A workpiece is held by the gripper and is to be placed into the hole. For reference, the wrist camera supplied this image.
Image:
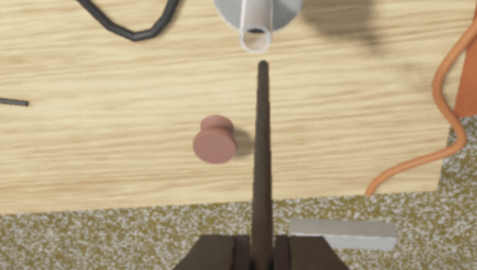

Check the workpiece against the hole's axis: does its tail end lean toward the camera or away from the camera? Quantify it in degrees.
18° toward

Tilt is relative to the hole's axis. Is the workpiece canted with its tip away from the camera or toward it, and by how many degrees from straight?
Tip away from the camera, 18°

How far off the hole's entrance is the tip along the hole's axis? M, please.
0.0123 m

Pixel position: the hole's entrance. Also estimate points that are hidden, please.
(255, 39)

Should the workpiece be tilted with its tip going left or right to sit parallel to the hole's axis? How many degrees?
0°

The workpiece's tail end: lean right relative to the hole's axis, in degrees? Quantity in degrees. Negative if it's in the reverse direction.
0

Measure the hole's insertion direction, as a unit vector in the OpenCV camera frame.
[0.04, -0.76, 0.65]

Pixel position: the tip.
(263, 65)

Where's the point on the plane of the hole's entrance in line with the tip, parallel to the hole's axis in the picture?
(264, 47)

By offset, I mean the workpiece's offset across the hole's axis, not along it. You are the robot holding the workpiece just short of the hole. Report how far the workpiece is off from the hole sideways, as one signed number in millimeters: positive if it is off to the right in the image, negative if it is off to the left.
+3.7 mm

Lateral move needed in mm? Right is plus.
-3.7 mm

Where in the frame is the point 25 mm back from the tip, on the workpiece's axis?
(263, 85)

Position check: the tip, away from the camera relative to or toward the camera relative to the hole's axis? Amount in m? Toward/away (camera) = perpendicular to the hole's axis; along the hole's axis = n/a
0.0037 m away

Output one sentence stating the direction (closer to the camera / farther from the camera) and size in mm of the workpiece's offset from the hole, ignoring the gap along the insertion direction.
The workpiece is 3.7 mm farther from the camera.

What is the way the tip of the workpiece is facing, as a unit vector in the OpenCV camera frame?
[0.02, -0.51, 0.86]

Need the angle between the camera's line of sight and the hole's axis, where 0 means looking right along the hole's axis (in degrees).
32
